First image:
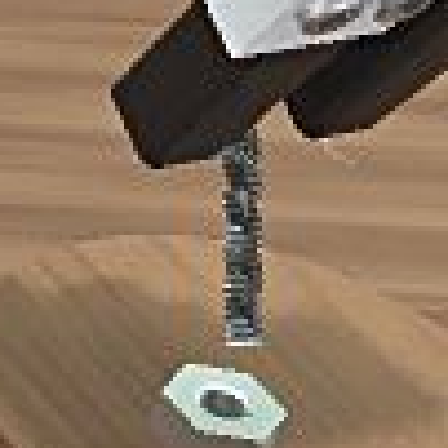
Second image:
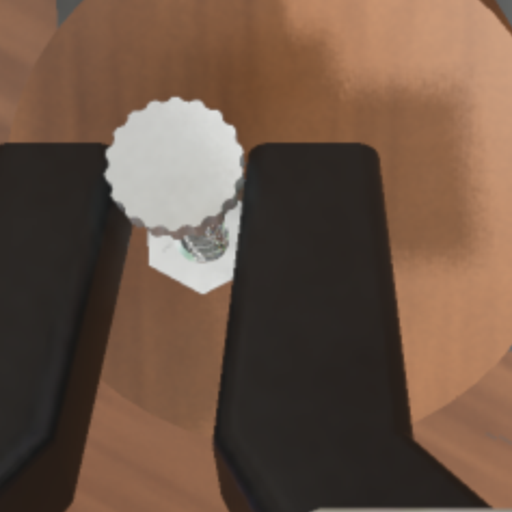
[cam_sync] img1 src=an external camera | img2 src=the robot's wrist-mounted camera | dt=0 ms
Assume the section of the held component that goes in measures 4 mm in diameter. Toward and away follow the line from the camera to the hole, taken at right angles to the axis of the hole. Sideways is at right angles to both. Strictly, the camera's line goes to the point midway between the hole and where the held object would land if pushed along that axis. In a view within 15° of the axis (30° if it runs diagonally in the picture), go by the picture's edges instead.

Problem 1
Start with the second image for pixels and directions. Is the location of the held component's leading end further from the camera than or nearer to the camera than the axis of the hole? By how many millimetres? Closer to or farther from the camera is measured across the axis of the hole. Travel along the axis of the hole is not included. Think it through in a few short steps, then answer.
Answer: The second image: tip at (208, 242), hole at (201, 237)
The first image: tip at (243, 344), hole at (224, 401)
Let g be the gap along the axis, d the offset away from the second image's camera, and s the offset to the right in the second image
s ≈ 0.7 mm
In the second image it looks 0.2 mm out along the axis: 0.42 g + 0.91 d - 0.01 s = 0.2
In the first image it looks 5.7 mm out along the axis: 0.83 g - 0.48 d + 0.27 s = 5.7
Solving: g = 5.3 mm, d = -2.2 mm
So: 2.2 mm nearer
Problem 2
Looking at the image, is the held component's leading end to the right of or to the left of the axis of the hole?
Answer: Right
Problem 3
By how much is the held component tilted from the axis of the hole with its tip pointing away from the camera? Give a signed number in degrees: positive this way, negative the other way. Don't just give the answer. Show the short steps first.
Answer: Tip at (208, 242)
30 mm back along its center line: (175, 164)
If it were straight, that would be at (145, 414)
The difference has a component of 210.9 px nearer to the camera
At about 13.04 px/mm, that's 210.9 / 13.04 = 16.2 mm
Its back end leans asin(16.2 / 30) = 33° that way, so its tip points further from the camera
So: 33
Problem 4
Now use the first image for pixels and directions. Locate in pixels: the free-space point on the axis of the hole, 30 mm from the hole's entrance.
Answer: (332, 149)
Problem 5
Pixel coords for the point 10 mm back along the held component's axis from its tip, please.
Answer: (242, 241)
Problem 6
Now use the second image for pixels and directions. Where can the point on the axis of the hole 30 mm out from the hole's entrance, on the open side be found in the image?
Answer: (141, 396)
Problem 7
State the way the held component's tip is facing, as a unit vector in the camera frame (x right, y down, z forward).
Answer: [-0.06, 0.32, 0.94]
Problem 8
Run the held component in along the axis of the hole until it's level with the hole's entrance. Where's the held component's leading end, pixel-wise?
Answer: (216, 220)
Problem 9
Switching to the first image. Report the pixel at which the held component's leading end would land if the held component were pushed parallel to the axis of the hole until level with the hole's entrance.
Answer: (225, 387)
